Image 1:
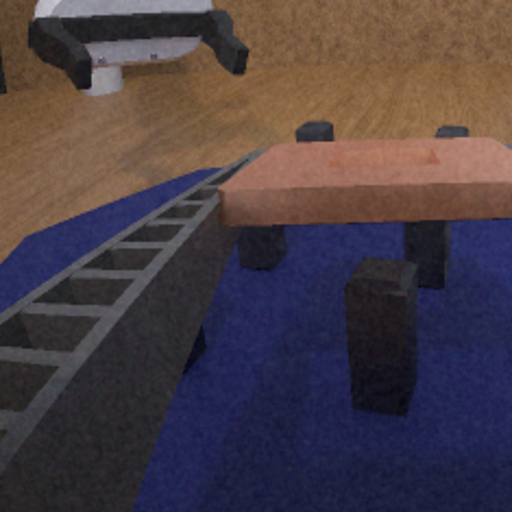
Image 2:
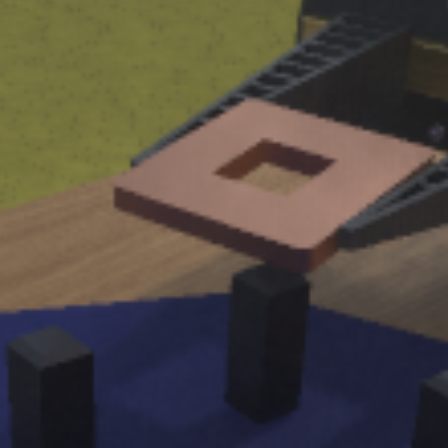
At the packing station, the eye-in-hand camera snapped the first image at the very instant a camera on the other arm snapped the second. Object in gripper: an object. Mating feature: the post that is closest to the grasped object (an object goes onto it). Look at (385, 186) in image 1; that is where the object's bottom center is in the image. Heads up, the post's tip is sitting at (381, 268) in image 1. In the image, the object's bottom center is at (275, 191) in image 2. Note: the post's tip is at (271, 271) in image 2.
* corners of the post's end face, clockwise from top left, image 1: (366, 257), (407, 260), (398, 281), (354, 277)
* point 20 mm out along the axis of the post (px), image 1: (379, 183)
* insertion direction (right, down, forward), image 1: [0.03, 0.91, 0.40]
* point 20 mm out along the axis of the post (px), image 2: (278, 191)
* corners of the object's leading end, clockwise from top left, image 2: (109, 208), (249, 121), (437, 175), (306, 277)
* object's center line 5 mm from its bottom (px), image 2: (275, 171)
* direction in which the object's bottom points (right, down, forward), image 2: [0.04, 0.75, 0.66]
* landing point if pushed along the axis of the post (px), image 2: (269, 269)
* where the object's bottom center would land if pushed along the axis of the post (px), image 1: (387, 270)

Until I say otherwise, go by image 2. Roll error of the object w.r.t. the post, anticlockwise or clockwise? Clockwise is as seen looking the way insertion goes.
anticlockwise

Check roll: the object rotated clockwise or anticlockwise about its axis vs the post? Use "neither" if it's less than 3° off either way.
anticlockwise

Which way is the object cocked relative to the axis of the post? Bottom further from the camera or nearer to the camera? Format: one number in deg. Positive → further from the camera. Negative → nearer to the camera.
+7

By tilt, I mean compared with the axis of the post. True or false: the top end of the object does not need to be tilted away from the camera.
False

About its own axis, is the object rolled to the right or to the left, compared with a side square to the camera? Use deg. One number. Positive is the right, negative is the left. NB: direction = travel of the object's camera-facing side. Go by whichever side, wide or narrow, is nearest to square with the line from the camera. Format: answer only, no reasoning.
-35

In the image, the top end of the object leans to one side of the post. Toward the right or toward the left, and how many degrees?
Toward the left, 4°

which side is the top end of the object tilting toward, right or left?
left

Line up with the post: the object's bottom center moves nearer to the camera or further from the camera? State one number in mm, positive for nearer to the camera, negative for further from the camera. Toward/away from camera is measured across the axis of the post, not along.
+1.1

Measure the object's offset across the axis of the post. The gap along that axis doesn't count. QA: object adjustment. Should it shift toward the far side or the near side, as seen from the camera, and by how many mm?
Near side, 1.1 mm

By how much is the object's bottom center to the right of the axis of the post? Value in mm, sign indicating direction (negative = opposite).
-0.7
